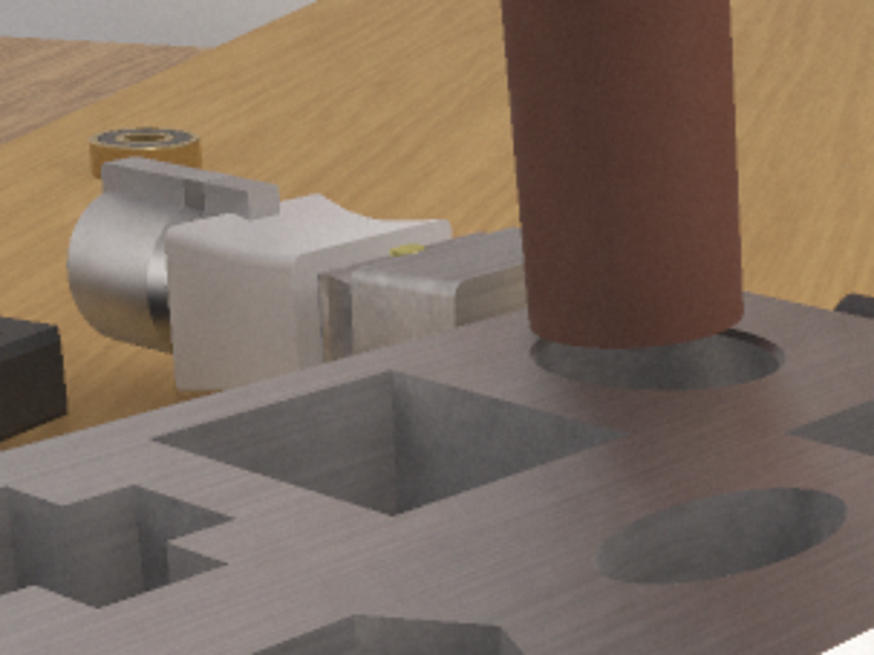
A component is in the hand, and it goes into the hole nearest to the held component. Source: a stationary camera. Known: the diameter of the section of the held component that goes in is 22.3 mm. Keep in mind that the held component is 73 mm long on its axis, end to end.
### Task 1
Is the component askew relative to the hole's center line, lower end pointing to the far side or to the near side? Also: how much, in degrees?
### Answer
0.8° to the far side

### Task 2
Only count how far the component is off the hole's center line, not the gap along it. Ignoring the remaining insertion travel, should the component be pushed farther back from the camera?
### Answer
No.

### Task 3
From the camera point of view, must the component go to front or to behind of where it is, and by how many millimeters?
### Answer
To front, 10 mm

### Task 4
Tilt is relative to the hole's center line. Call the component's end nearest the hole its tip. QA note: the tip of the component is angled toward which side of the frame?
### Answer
Right

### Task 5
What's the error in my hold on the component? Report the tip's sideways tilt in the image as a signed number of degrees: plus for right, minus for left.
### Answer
4.4°

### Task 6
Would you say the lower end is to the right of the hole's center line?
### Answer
No

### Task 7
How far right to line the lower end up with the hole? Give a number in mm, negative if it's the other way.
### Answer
2
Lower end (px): (636, 317)
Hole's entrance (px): (657, 353)
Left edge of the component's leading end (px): (529, 323)
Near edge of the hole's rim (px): (657, 388)
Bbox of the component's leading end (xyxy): [529, 289, 743, 348]
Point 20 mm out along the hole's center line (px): (661, 148)
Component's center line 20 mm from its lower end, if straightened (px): (638, 118)
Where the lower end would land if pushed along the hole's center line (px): (636, 327)
